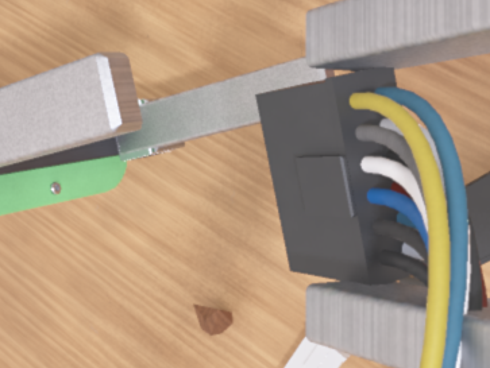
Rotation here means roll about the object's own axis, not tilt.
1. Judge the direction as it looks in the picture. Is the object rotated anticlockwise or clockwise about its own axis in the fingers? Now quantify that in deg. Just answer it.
Anticlockwise, 13°

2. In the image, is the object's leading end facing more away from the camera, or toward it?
Away

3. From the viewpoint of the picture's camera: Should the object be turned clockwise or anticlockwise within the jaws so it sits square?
Clockwise

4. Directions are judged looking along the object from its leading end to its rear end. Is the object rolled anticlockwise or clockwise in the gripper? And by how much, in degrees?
Clockwise, 13°

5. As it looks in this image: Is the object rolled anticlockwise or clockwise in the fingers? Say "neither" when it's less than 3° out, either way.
Anticlockwise
